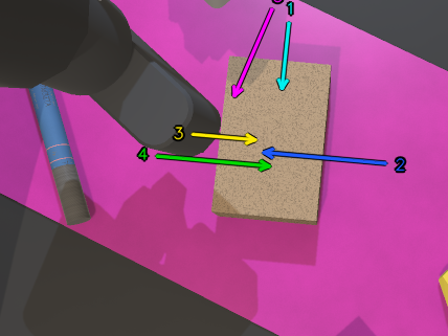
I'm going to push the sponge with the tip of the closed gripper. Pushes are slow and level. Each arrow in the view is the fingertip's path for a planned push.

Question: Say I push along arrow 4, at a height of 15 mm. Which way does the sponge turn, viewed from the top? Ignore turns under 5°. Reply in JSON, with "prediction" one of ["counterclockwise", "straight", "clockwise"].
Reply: {"prediction": "counterclockwise"}
